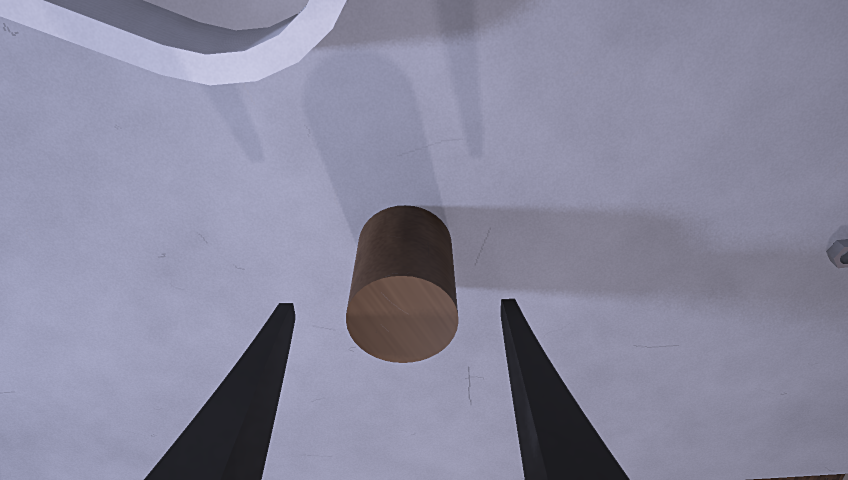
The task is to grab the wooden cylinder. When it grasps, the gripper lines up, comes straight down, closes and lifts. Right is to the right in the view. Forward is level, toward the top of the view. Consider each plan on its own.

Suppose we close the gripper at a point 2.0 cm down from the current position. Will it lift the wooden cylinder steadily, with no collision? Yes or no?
Yes

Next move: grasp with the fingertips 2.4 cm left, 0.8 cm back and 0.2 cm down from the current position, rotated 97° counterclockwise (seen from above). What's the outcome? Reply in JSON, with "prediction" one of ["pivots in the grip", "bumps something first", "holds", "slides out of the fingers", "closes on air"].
{"prediction": "closes on air"}

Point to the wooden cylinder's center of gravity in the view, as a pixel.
[403, 280]

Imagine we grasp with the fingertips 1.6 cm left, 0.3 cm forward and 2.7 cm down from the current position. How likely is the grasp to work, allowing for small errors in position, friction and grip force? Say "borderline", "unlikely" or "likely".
borderline

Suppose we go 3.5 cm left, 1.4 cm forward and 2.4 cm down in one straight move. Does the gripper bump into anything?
Yes.

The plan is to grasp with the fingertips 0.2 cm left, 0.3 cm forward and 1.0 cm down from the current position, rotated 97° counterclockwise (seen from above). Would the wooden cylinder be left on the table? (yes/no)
no

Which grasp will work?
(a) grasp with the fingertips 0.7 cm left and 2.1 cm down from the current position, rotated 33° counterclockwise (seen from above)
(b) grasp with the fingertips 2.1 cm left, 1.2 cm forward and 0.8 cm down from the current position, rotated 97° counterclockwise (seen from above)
(a)

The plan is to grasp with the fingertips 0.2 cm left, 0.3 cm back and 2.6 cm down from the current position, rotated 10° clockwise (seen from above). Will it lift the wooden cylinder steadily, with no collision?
Yes

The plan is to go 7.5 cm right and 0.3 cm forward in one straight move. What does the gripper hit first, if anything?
The wooden cylinder

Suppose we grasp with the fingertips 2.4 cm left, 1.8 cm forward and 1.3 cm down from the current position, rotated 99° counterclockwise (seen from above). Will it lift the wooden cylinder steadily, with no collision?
No.
